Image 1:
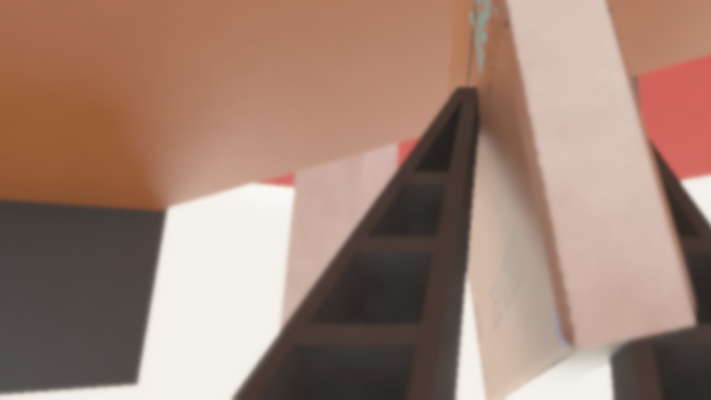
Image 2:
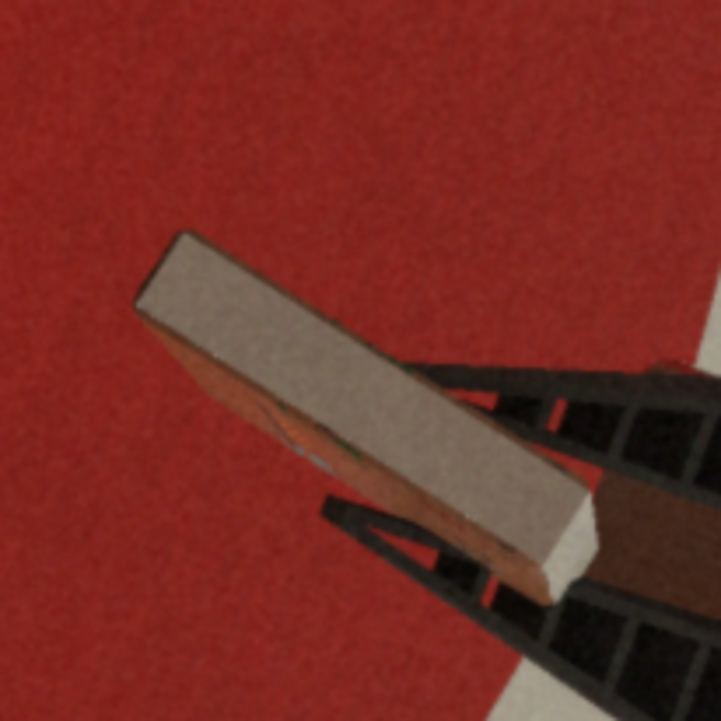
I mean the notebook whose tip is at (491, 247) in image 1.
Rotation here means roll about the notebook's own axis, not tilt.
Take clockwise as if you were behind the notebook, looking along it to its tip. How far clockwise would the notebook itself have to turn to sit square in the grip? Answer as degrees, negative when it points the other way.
+11
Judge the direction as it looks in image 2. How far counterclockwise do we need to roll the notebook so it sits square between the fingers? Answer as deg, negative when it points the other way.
+11
